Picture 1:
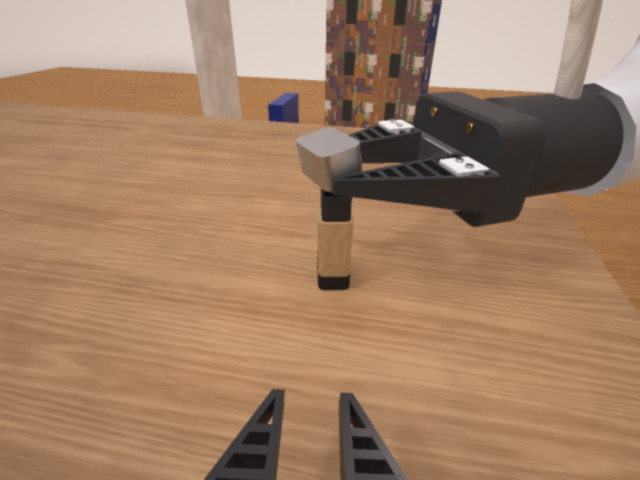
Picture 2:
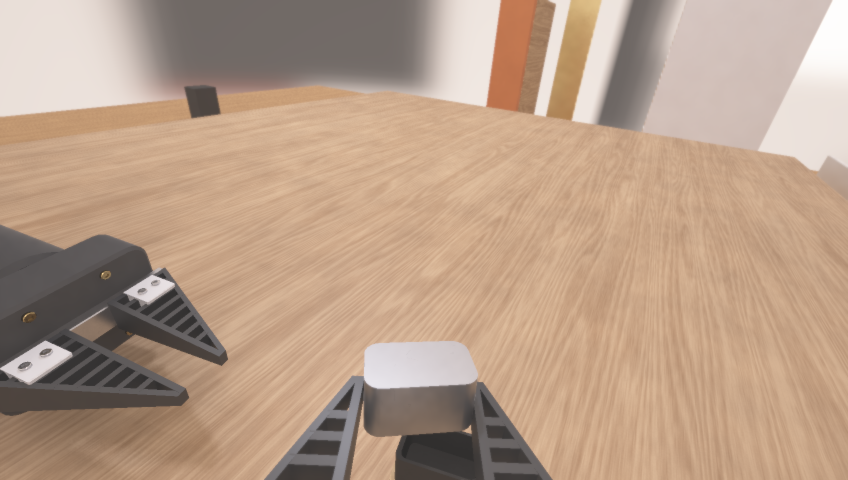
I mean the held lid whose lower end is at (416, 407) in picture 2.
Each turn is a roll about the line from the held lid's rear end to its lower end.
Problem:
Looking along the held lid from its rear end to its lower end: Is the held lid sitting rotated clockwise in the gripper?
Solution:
no
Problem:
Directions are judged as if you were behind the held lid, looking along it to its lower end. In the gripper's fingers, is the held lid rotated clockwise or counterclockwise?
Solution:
counterclockwise
